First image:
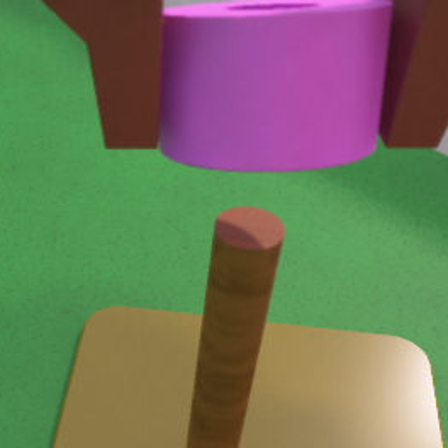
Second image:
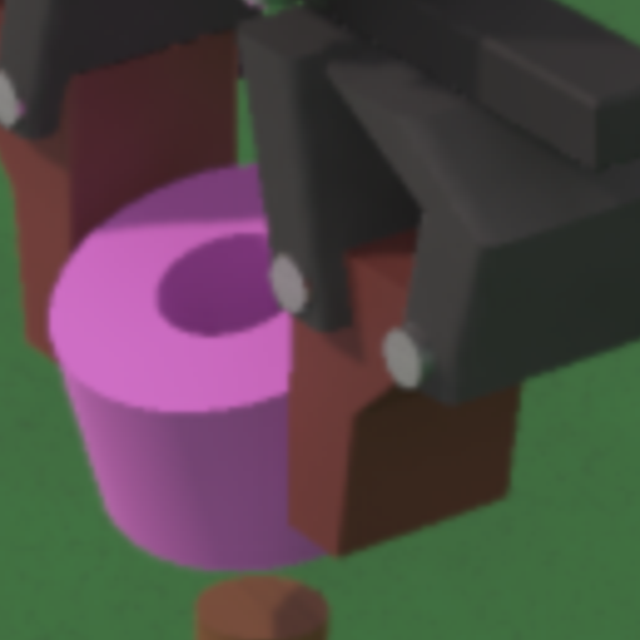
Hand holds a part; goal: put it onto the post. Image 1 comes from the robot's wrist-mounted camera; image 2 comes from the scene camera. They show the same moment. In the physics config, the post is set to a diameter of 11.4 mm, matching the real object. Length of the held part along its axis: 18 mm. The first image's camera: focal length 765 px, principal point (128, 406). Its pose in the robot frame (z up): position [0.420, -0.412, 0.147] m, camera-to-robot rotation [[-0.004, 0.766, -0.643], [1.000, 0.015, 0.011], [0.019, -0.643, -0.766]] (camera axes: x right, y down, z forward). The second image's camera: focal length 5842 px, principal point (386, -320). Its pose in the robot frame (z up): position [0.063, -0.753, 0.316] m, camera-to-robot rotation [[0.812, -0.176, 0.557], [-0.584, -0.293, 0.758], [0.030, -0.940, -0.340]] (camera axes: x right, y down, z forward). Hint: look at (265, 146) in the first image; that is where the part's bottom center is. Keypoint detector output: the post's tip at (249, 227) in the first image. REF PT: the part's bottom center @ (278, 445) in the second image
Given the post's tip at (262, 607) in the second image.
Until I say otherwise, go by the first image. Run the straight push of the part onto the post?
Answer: No. Swing the part's upper end 7° to the right and 18° toward the viewer, pivoting on its bottom. Move the part 1.2 mm away from the viewer. Then guide it straight on.
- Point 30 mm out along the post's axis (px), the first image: (281, 40)
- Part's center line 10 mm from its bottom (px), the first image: (268, 72)
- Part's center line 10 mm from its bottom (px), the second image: (252, 357)
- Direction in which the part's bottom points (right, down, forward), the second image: [0.21, 0.81, 0.55]
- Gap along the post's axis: 15.2 mm
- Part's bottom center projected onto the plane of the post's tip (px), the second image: (273, 604)
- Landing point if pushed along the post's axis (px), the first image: (250, 232)
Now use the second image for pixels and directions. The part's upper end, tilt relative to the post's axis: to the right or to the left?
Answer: Left
